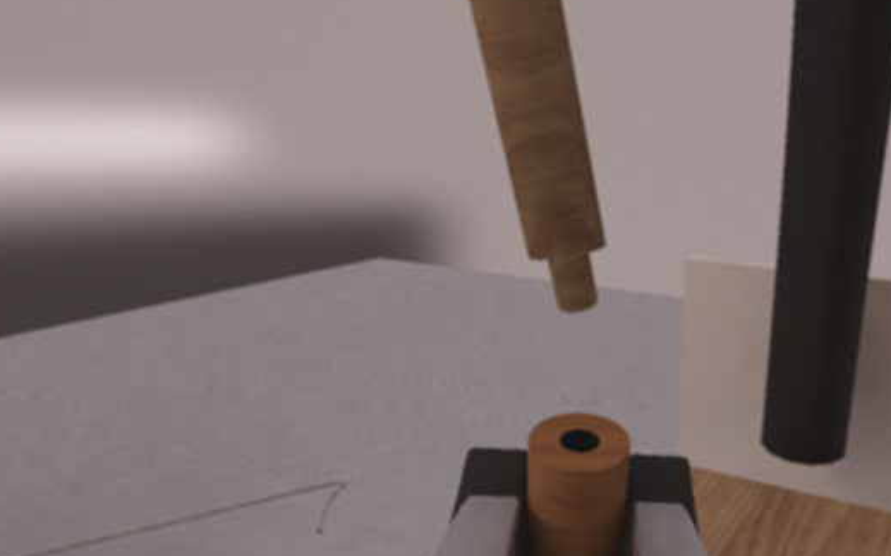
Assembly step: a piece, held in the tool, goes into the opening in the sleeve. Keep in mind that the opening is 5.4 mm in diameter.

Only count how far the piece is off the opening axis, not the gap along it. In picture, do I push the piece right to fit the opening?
Yes
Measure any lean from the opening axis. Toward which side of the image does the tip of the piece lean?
Right
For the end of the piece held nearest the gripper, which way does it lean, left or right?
left
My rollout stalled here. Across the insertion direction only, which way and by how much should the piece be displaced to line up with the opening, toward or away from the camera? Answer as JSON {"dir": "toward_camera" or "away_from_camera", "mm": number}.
{"dir": "toward_camera", "mm": 1.5}
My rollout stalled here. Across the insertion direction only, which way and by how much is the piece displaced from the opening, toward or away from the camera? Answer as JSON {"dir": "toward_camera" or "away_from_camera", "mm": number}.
{"dir": "away_from_camera", "mm": 1.5}
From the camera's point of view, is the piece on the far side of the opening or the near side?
The far side
